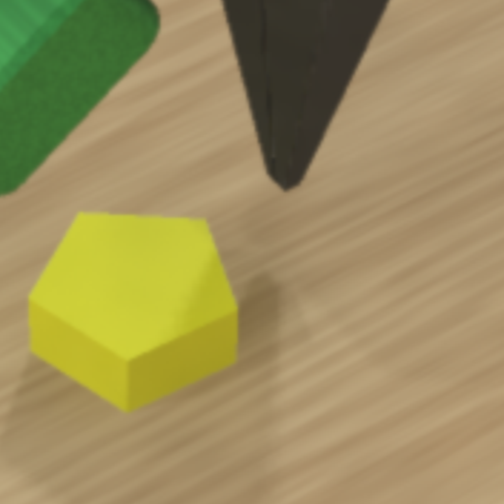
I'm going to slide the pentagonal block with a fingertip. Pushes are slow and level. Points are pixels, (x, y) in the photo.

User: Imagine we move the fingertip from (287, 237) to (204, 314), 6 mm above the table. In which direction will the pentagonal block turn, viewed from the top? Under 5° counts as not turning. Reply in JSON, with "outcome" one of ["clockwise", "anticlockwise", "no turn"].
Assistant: {"outcome": "clockwise"}
